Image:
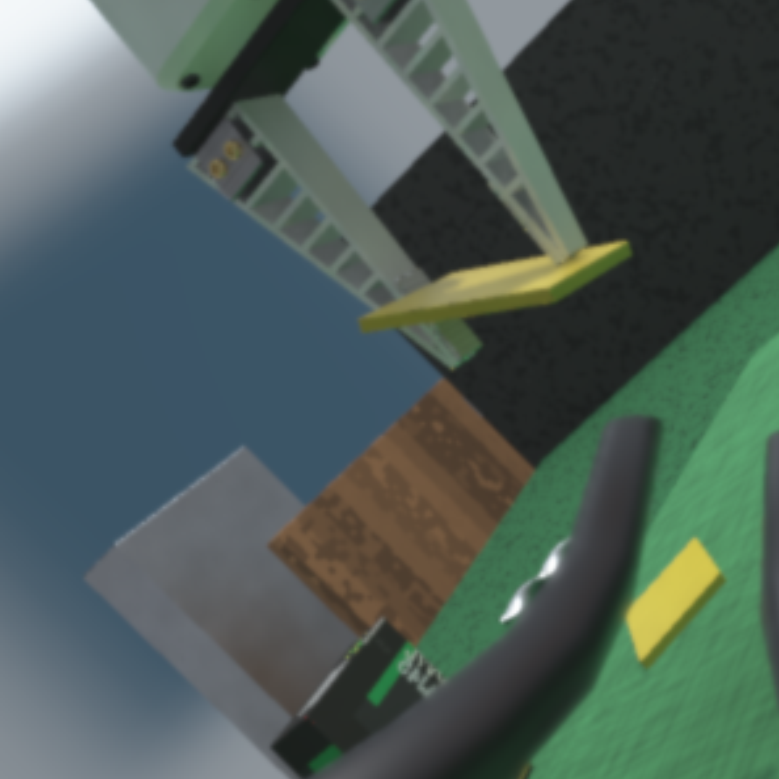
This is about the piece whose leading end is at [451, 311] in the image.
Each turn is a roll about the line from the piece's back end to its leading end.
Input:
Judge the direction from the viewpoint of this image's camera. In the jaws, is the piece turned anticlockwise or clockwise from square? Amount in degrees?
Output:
29 deg clockwise
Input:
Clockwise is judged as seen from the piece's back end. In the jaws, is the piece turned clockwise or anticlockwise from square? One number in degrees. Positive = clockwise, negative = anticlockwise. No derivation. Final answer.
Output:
-29
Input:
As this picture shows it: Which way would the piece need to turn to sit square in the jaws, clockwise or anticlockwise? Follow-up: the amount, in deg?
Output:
29 deg anticlockwise
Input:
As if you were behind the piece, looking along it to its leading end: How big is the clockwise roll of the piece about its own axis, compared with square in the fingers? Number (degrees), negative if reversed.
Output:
-29
